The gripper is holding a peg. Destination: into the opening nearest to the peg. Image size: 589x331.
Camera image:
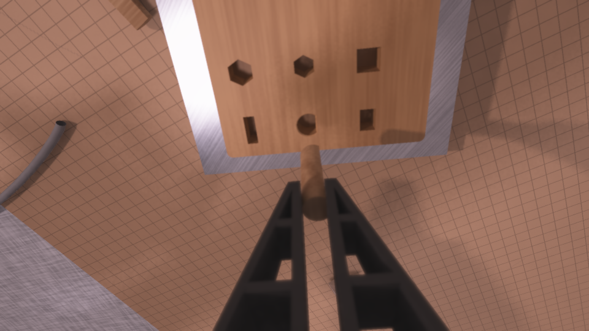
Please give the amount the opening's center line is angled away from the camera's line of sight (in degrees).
25

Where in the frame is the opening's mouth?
[308, 125]

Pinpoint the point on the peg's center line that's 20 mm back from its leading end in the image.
[315, 185]

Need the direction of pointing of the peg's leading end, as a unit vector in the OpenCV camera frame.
[0.00, -0.51, 0.86]

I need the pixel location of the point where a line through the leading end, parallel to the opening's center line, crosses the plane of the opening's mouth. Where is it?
[309, 128]

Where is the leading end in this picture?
[312, 155]

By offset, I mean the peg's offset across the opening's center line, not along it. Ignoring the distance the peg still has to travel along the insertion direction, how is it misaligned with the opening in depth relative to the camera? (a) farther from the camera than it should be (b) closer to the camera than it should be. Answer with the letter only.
a

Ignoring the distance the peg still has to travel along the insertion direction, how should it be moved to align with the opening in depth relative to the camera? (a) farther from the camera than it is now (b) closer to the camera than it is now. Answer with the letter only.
b

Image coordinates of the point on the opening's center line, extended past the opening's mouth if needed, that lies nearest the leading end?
[311, 151]

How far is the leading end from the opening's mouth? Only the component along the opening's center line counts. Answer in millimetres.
24.0 mm

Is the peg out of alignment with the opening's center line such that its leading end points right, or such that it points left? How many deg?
0°

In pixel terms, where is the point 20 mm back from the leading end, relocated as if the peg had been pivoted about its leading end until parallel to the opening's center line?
[315, 185]
